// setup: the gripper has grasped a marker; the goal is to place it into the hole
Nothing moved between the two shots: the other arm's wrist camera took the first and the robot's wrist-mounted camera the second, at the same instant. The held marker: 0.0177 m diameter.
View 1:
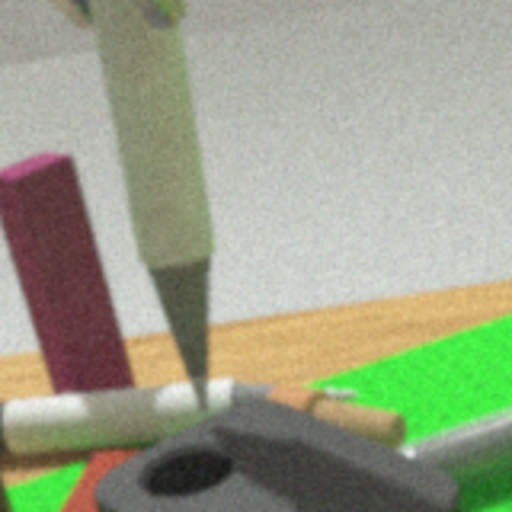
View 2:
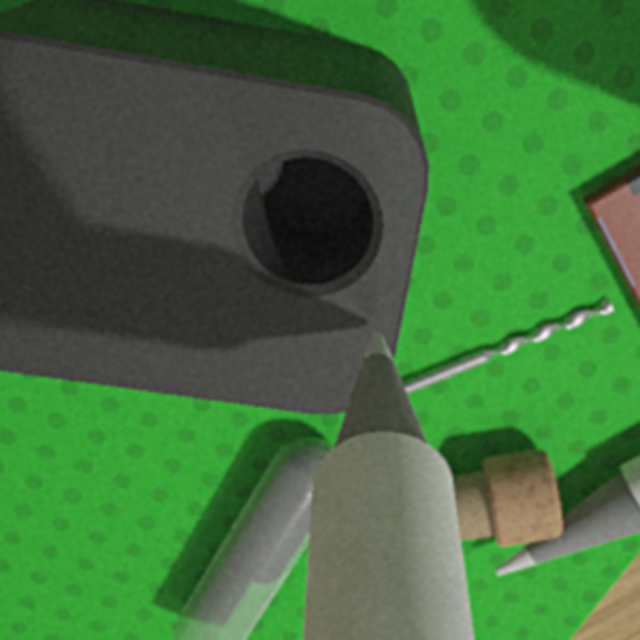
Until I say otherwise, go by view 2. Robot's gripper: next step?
Tilt the marker's tail end 5 degrees toward the camera, pivoting on its leading end. Shift the marker 12 mm left and 16 mm toward the camera. Then push it straight in.

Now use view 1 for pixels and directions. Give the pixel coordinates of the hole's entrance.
(188, 469)

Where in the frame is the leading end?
(204, 411)

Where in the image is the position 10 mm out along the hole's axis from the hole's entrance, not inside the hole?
(178, 431)

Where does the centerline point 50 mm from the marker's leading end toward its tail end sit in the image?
(168, 205)

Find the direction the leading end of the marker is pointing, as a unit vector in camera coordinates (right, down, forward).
[0.12, 0.89, 0.44]

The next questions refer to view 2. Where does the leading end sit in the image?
(376, 336)

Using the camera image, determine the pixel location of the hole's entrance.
(307, 226)

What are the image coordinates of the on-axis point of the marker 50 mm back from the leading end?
(384, 549)

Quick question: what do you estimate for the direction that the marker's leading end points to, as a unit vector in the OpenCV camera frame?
[-0.02, -0.57, 0.82]

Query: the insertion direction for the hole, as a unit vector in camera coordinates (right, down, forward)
[-0.02, -0.50, 0.86]

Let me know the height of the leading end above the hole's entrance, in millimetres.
4 mm

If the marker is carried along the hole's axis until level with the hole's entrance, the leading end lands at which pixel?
(376, 326)

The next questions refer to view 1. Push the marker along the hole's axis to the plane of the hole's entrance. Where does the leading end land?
(208, 425)

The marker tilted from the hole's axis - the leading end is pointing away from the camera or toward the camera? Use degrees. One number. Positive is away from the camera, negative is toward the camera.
-3

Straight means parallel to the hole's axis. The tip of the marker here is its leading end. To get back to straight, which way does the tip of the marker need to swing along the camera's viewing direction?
Away from the camera
